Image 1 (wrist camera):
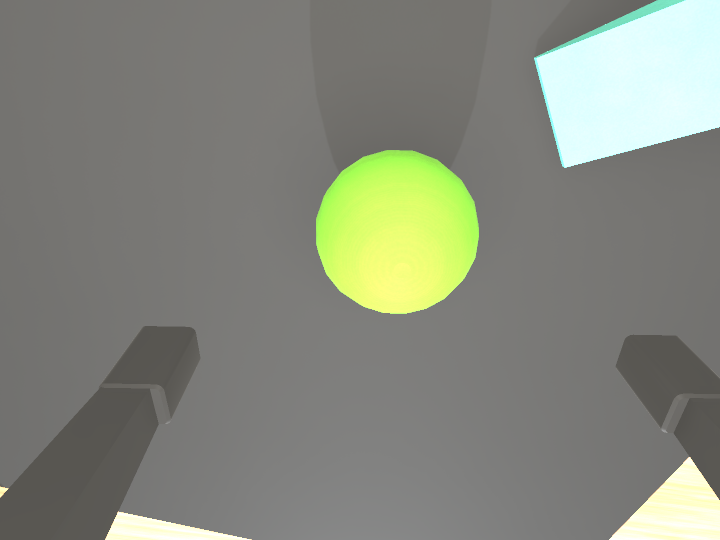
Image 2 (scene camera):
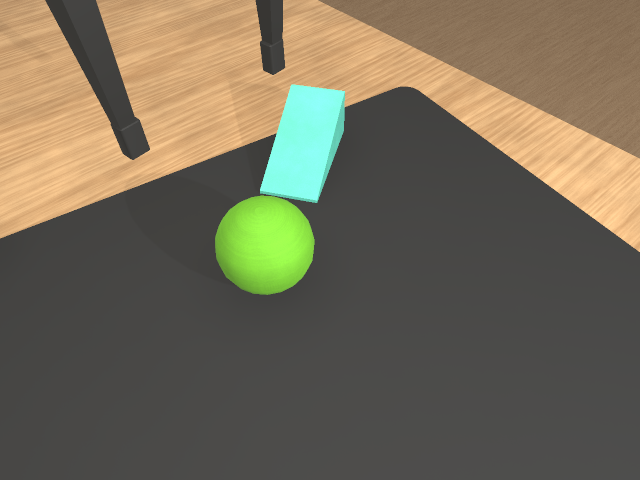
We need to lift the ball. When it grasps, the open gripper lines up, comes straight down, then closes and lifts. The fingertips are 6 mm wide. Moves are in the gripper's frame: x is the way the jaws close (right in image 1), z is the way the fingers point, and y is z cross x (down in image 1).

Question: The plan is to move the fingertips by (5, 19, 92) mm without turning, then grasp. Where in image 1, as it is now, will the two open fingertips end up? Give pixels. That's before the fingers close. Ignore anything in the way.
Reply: (292, 239) and (501, 243)

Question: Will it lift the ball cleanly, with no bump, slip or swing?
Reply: Yes

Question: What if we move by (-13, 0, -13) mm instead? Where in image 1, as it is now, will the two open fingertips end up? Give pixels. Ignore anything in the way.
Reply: (95, 390) and (577, 398)

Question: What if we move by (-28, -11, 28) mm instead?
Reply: (109, 231) and (456, 238)

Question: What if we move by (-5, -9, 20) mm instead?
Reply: (199, 255) and (565, 262)

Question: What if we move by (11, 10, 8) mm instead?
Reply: (265, 359) and (638, 366)
